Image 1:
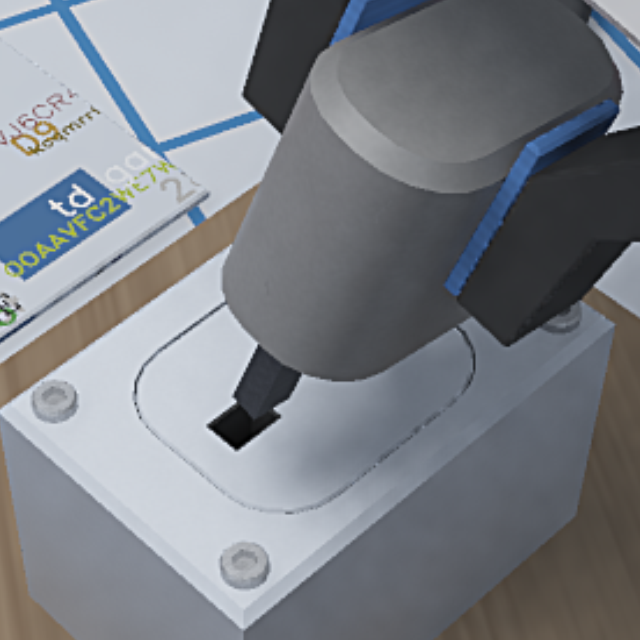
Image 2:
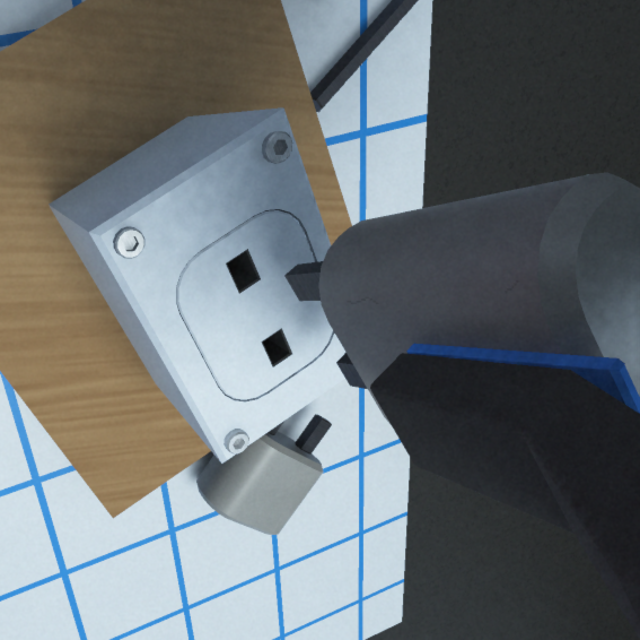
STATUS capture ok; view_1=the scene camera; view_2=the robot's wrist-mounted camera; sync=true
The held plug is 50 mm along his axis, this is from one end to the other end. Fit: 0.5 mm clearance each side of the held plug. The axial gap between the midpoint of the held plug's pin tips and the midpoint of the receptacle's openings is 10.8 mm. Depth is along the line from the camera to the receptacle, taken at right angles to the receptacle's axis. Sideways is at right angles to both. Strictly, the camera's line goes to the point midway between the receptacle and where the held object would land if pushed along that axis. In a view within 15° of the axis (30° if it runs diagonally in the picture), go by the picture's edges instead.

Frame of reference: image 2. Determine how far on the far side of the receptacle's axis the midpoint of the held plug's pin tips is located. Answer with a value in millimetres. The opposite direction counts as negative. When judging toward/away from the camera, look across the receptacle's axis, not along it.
6.6

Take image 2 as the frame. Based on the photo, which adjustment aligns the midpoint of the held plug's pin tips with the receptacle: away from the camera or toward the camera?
toward

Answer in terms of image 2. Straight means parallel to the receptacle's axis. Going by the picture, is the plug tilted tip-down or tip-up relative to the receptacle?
tip-down

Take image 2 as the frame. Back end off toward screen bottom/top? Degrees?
Toward screen top, 18°

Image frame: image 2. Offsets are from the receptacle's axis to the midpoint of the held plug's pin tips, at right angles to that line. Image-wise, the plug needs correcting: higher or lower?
Lower

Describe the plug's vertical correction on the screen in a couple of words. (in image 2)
Move it down

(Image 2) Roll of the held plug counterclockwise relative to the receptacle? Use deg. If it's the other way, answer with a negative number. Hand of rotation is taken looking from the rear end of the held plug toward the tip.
1

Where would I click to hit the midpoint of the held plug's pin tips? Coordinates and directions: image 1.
(319, 364)

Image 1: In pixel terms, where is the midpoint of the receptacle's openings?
(304, 374)

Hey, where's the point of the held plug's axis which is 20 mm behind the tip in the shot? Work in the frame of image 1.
(377, 256)

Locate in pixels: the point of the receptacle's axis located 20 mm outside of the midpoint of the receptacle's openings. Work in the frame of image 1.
(306, 270)

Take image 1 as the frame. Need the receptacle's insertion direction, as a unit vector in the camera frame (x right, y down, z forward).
[0.05, 0.63, 0.77]

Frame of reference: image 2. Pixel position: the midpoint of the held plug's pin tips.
(322, 326)

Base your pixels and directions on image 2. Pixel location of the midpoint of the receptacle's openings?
(261, 311)

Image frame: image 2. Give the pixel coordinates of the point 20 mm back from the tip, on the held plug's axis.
(411, 330)

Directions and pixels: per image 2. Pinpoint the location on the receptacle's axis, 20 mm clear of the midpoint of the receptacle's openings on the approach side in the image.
(323, 345)

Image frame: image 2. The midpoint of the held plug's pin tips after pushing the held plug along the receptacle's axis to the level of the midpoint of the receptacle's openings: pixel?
(289, 309)

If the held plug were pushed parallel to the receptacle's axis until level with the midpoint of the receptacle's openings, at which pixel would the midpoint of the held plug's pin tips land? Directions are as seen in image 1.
(317, 418)

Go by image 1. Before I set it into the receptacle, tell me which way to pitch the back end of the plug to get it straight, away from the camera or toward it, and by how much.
Toward the camera by 2°

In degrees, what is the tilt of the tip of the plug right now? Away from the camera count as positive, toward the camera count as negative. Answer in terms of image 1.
-2°
